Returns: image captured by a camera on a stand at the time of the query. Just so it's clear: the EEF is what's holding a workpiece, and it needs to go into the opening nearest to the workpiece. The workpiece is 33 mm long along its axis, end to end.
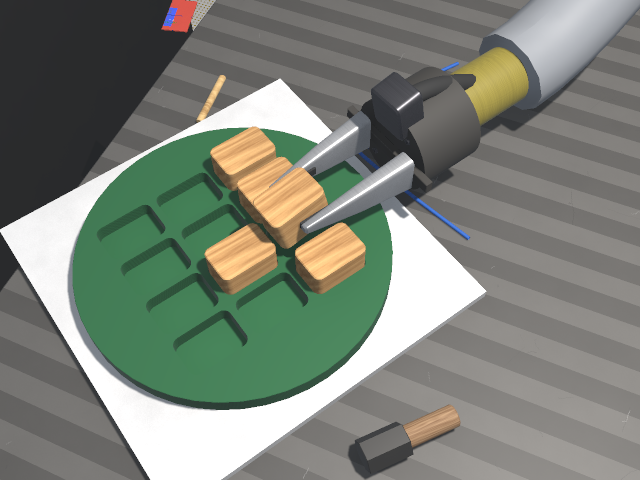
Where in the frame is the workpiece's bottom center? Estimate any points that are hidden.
(297, 219)
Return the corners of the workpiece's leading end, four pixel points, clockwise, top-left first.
(262, 224), (308, 189), (332, 214), (285, 250)
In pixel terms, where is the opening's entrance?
(300, 229)
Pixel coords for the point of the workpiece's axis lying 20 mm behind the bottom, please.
(291, 205)
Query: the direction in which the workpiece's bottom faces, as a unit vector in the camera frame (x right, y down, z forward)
[0.18, 0.46, 0.87]
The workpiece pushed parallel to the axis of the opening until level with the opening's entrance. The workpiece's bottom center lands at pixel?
(298, 231)
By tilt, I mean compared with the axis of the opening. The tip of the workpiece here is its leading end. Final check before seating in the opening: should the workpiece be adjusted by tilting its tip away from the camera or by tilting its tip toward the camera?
It should be adjusted by tilting its tip 4° toward the camera.
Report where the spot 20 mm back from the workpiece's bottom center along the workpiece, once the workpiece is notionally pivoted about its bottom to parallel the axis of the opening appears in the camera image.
(296, 203)
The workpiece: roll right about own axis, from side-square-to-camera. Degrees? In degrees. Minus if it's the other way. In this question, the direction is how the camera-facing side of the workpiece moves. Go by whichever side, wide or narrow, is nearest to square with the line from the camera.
17
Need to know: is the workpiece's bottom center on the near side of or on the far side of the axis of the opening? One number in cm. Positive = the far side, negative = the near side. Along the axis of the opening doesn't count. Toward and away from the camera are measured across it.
-0.1
